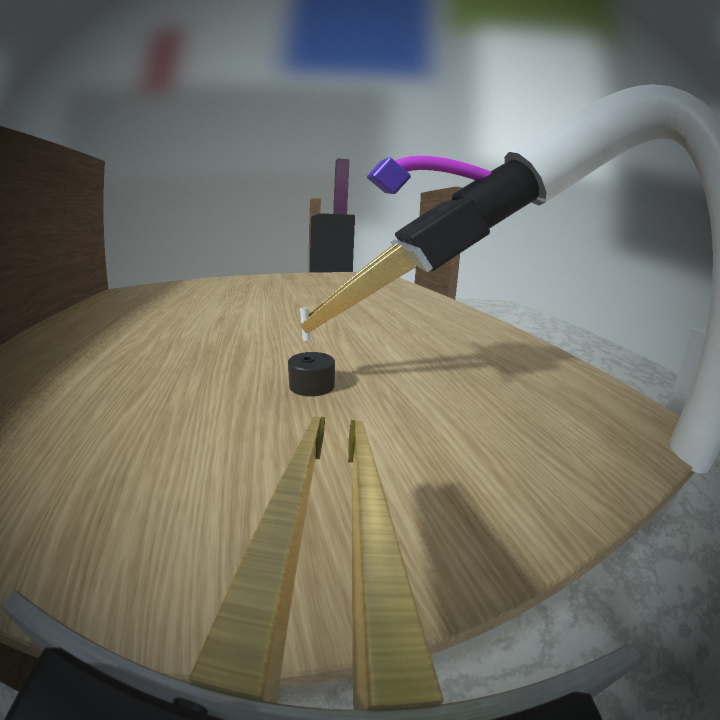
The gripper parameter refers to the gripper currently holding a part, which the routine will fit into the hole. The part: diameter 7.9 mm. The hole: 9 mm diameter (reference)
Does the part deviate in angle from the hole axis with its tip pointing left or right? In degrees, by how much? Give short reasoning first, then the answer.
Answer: Tip at (306,339)
30 mm back along its center line: (304,309)
If it were straight, that would be at (306,310)
The difference has a component of 2.5 px left
At about 1.03 px/mm, that's 2.5 / 1.03 = 2.4 mm
Its rear end leans asin(2.4 / 30) = 5° that way, so its tip points right
So: 5 degrees right
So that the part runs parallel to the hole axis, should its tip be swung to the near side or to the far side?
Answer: Far side
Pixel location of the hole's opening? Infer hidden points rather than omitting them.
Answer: (307,358)
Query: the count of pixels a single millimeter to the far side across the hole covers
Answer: 0.4
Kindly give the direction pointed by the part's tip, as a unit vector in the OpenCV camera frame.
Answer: [0.06, 0.96, 0.28]
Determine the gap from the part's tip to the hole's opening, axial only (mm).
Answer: 18.3
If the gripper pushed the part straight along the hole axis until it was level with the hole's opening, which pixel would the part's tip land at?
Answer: (307,357)
